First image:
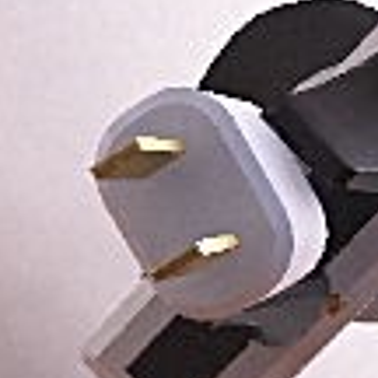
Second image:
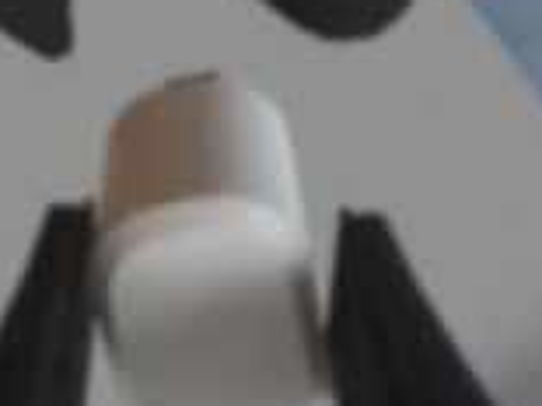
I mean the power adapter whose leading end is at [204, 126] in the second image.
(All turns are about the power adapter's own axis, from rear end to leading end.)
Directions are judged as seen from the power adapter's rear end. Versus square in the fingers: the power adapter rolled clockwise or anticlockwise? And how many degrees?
Anticlockwise, 15 deg

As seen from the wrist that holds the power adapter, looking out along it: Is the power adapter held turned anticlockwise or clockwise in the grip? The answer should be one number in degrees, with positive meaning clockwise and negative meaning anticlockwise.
-15

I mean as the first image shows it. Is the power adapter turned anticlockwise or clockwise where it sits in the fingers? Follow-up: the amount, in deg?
Clockwise, 15 deg

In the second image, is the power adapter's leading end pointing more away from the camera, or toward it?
Away
